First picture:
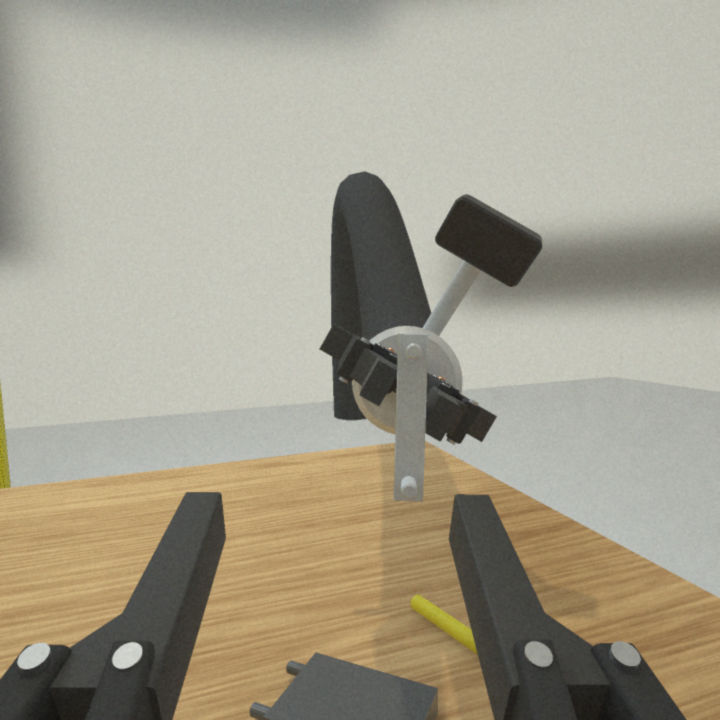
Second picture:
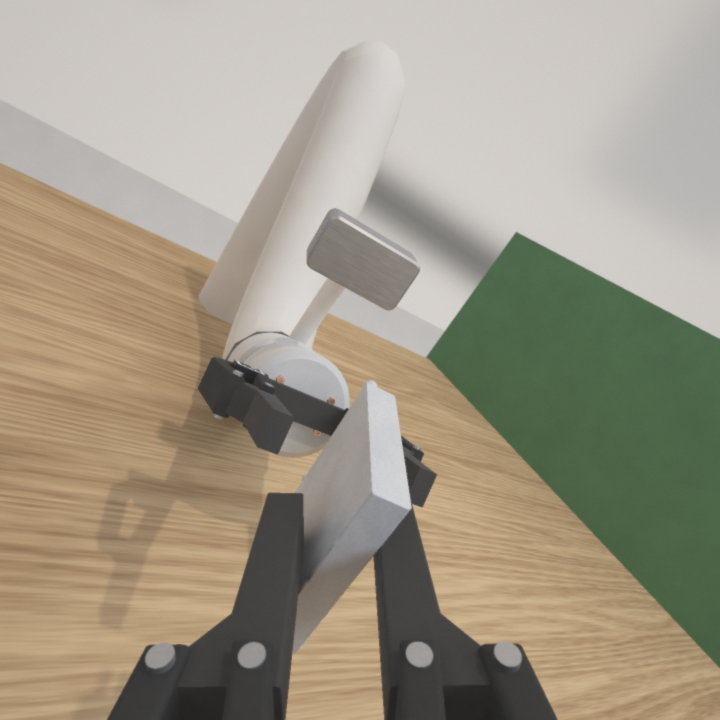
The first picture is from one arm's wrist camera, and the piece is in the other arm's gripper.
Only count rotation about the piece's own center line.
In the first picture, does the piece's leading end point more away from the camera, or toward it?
Toward
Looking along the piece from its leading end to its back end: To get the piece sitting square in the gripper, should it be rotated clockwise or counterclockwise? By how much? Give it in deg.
Clockwise, 27.8°
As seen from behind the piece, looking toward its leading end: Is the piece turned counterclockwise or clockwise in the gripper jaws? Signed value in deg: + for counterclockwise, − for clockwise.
-27.8
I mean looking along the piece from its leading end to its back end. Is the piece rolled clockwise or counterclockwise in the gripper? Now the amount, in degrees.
Counterclockwise, 27.8°
